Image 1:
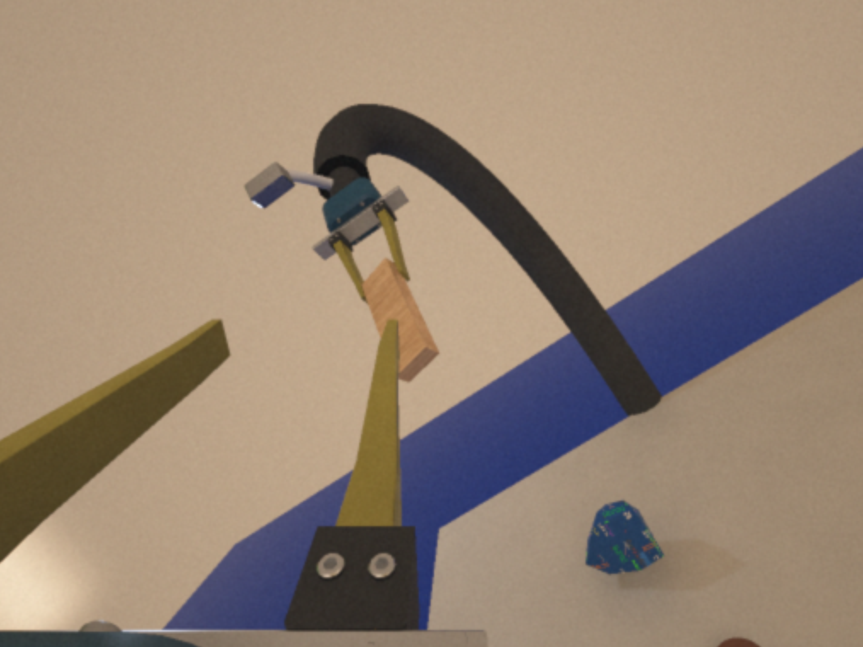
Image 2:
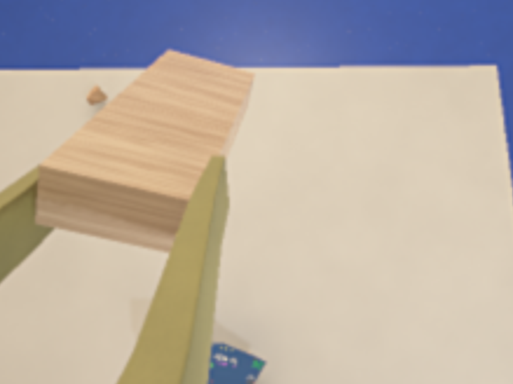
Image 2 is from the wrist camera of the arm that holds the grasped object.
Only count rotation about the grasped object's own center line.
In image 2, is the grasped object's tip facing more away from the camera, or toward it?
Away
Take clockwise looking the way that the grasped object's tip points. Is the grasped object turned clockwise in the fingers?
Yes
